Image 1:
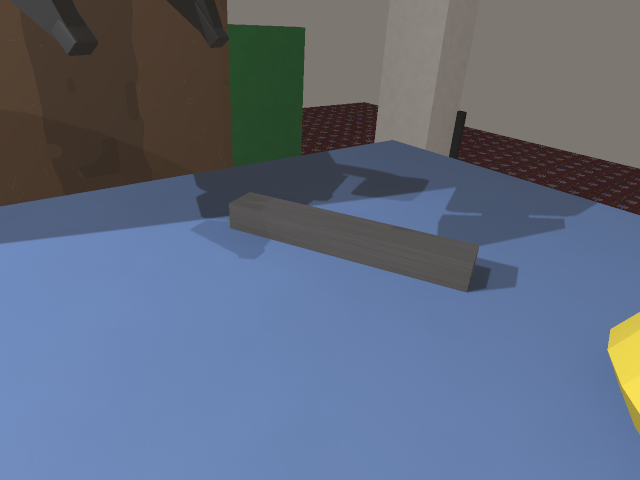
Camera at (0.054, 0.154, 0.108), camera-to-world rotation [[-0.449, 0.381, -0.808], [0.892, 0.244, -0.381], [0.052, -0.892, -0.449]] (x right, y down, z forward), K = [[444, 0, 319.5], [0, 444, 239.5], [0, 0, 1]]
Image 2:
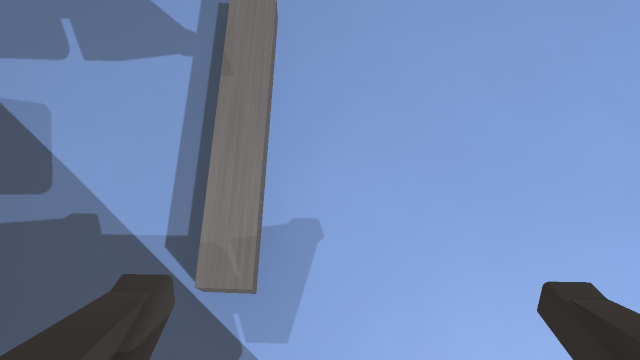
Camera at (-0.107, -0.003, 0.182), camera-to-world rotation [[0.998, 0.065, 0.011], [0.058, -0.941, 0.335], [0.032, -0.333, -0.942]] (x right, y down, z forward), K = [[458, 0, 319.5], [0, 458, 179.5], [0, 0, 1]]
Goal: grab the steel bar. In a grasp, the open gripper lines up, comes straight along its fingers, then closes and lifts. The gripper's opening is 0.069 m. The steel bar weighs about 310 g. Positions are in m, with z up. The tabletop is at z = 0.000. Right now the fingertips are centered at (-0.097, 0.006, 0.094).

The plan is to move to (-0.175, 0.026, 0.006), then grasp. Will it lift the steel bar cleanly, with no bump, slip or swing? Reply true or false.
false

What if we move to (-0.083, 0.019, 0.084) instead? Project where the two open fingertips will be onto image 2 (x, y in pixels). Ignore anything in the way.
(264, 236) and (575, 243)
